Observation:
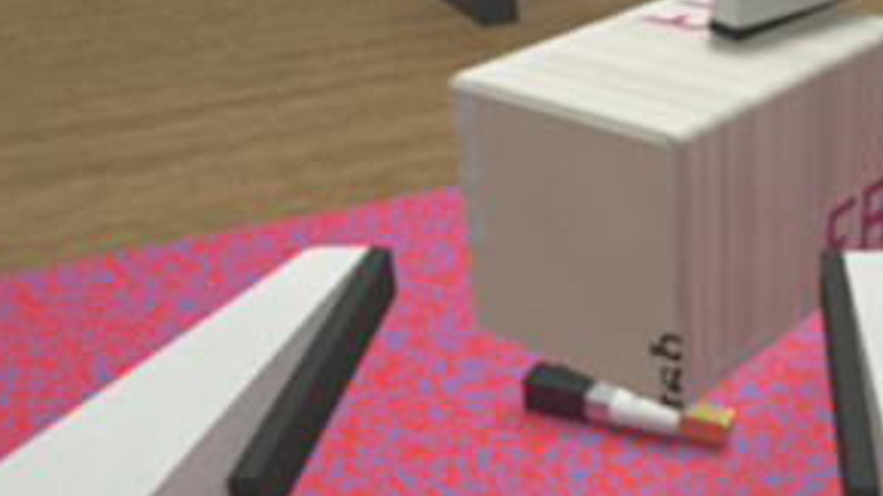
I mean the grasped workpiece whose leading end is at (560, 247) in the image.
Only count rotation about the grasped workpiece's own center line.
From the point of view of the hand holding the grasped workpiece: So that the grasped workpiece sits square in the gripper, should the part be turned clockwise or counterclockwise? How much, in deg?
Counterclockwise, 5°

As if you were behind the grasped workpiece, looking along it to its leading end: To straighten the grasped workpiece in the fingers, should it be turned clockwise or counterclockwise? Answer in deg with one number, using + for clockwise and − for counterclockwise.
-5

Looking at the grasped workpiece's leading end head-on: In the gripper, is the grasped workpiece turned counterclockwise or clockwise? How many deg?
Counterclockwise, 5°

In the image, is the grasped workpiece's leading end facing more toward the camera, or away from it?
Toward
